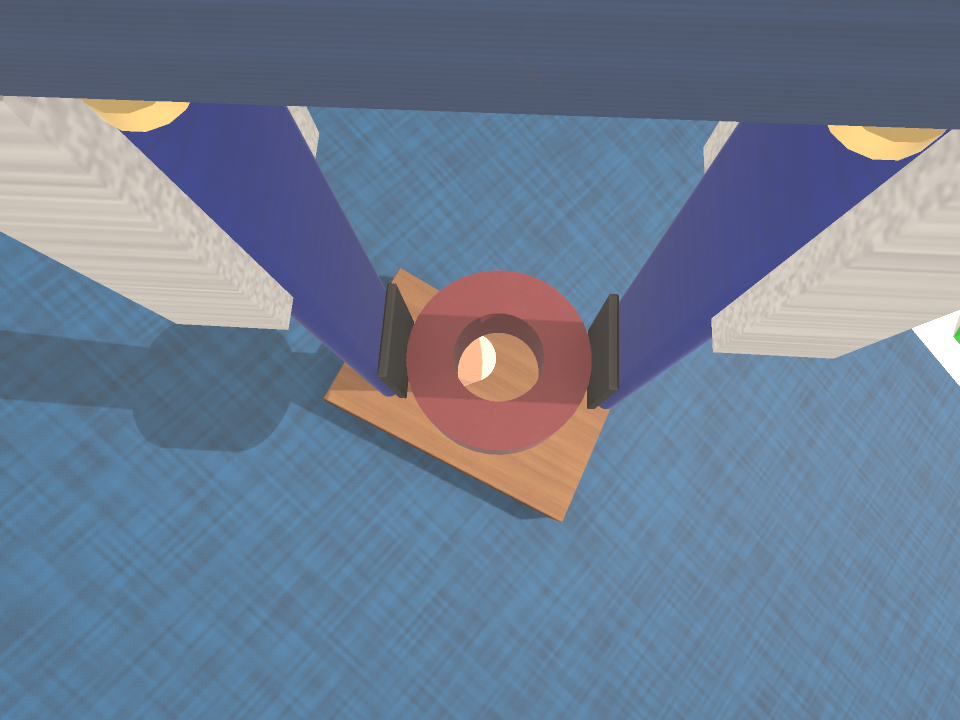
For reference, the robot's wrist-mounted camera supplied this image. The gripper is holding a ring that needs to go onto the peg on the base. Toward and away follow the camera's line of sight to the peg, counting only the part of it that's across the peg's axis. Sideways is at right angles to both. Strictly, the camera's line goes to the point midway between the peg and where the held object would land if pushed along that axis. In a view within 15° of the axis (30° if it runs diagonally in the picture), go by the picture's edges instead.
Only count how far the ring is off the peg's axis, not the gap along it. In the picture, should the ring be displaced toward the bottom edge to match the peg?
No

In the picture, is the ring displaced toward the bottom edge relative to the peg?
Yes

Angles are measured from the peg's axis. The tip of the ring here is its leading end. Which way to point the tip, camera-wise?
Toward the camera.

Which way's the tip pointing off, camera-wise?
Away from the camera.

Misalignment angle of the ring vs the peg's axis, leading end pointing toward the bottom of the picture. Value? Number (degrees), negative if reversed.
13

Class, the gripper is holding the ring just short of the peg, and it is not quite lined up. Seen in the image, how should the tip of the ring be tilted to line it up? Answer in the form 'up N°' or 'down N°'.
up 13°

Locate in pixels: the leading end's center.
(498, 371)

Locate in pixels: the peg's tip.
(472, 357)

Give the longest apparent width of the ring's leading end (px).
164 px

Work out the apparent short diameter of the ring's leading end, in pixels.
159 px

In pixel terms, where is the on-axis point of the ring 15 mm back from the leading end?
(498, 359)

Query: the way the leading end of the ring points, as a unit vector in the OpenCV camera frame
[0.03, 0.24, 0.97]

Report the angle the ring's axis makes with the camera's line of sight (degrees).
13°

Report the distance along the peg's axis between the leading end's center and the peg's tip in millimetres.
17.0 mm

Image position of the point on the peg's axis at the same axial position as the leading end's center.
(486, 349)

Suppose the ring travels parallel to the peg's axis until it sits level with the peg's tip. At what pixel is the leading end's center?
(482, 377)

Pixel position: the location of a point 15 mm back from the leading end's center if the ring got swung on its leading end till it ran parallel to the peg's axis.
(514, 365)
